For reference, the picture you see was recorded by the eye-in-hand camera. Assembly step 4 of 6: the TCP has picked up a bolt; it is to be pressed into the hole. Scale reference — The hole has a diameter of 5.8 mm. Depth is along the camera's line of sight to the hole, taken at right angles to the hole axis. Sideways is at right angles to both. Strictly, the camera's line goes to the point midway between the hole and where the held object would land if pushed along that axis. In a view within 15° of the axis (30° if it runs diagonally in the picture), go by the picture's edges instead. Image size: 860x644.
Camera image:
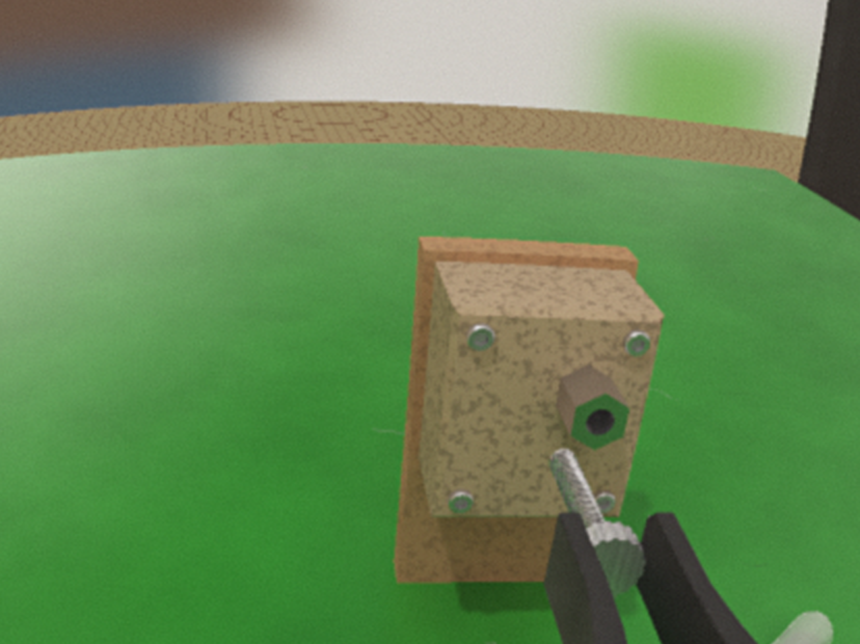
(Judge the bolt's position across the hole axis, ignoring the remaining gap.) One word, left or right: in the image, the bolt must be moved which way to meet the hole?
right
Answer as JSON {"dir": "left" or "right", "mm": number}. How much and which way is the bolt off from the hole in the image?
{"dir": "left", "mm": 9}
